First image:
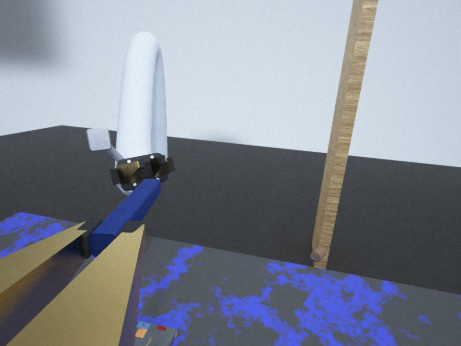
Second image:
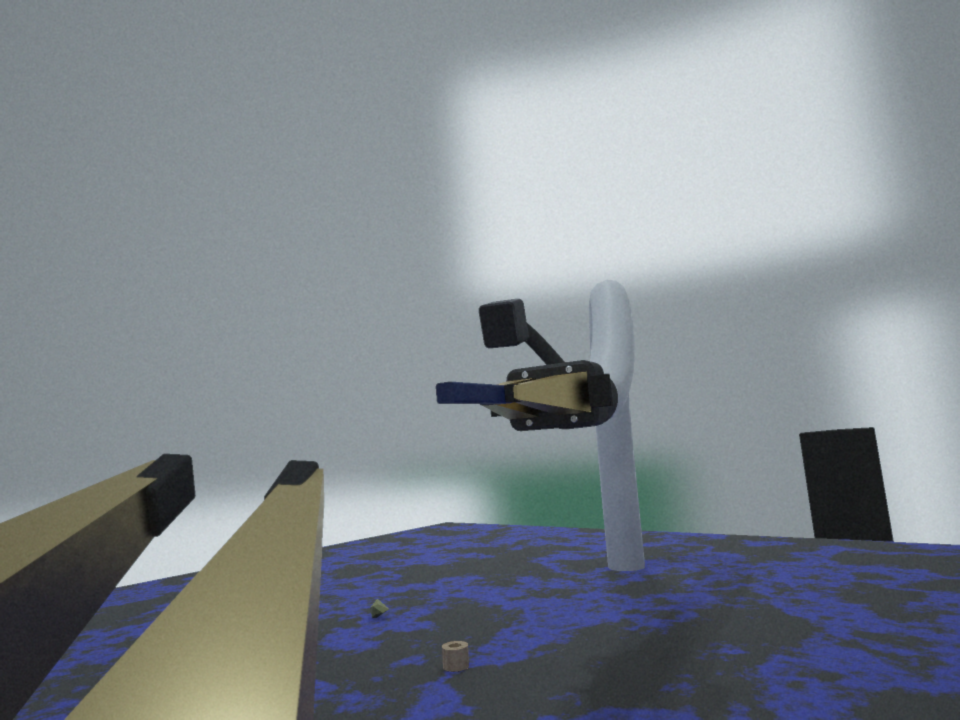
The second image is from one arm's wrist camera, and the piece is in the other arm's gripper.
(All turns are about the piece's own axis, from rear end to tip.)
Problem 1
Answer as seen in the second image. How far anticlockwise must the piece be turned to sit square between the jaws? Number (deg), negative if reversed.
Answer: 0.0
